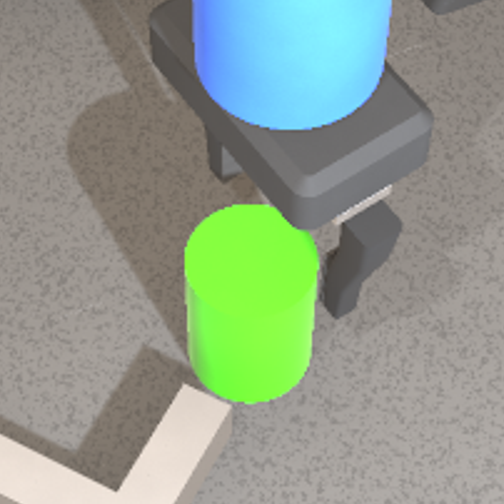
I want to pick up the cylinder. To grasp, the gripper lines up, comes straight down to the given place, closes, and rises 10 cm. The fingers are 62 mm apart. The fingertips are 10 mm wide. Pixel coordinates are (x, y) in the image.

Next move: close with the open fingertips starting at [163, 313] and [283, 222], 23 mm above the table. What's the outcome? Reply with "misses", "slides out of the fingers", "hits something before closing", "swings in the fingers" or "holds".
slides out of the fingers
